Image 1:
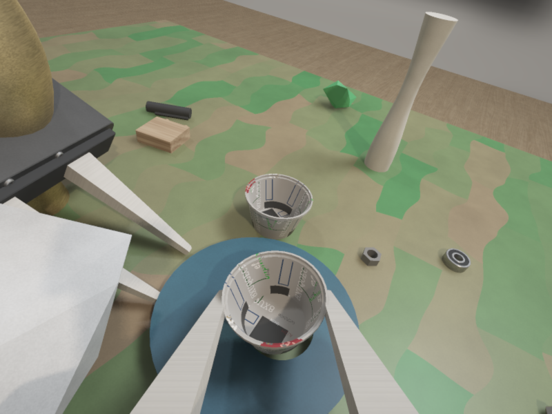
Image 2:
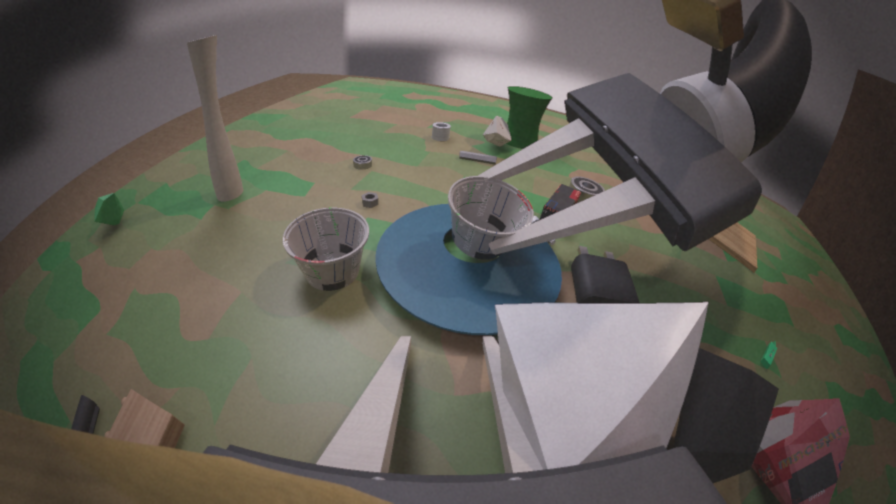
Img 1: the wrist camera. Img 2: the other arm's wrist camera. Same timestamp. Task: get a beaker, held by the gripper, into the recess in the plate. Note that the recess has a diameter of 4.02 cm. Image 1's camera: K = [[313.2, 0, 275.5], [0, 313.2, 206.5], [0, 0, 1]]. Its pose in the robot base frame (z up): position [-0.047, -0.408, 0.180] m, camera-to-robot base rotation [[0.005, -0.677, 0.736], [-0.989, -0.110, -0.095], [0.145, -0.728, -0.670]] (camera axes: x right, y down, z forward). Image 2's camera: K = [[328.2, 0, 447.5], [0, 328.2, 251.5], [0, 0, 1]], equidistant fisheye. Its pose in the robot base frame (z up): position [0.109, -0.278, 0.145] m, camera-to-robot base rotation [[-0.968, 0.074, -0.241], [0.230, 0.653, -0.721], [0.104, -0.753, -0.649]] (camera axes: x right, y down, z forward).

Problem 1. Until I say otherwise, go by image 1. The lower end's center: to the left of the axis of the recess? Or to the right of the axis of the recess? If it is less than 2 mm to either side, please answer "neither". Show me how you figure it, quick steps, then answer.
Lower end at (274, 321), recess at (279, 324)
Gap along the axis ≈ 6.3 mm
Pushed straight in, it lands at (273, 326)
Its miss has a component of 5.2 px to the left
Scale that way ≈ 1.75 px/mm
Offset = 5.2 / 1.75 = 3.0 mm
=> Left

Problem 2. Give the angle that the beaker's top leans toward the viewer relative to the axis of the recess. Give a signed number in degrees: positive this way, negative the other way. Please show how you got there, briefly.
Lower end at (274, 321)
30 mm back along its center line: (274, 294)
If it were straight, that would be at (283, 292)
The difference has a component of 4.3 px toward the viewer
At about 1.76 px/mm, that's 4.3 / 1.76 = 2.4 mm
Its top leans asin(2.4 / 30) = 5° that way, so its lower end points away from the viewer
=> 5

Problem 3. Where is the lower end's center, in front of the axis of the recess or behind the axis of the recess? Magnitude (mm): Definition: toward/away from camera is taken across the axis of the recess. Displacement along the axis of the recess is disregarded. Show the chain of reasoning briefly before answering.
Image 1: lower end at (274, 321), recess at (279, 324)
Image 2: lower end at (479, 238), recess at (473, 242)
Let g be the gap along the axis, d the offset away from image 1's camera, and s the offset to the right in image 1
s ≈ -3.0 mm
In image 1 it looks 0.4 mm out along the axis: 0.47 g + 0.88 d + 0.01 s = 0.4
In image 2 it looks 3.3 mm out along the axis: 0.79 g - 0.08 d + 0.61 s = 3.3
Solving: g = 6.2 mm, d = -2.8 mm
=> In front, 2.8 mm

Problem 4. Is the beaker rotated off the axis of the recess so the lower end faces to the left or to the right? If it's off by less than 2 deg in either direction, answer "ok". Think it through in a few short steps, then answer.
Lower end at (274, 321)
30 mm back along its center line: (274, 294)
If it were straight, that would be at (283, 292)
The difference has a component of 7.6 px to the left
At about 2.04 px/mm, that's 7.6 / 2.04 = 3.7 mm
Its top leans asin(3.7 / 30) = 7° that way, so its lower end points to the right
=> Right
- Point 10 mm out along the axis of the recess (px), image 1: (282, 315)
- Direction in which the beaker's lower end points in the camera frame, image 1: [0.00, 0.71, 0.71]
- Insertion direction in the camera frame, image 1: [-0.15, 0.73, 0.67]
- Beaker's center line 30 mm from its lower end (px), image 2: (491, 203)
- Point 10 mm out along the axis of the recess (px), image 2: (475, 230)
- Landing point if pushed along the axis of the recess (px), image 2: (477, 245)
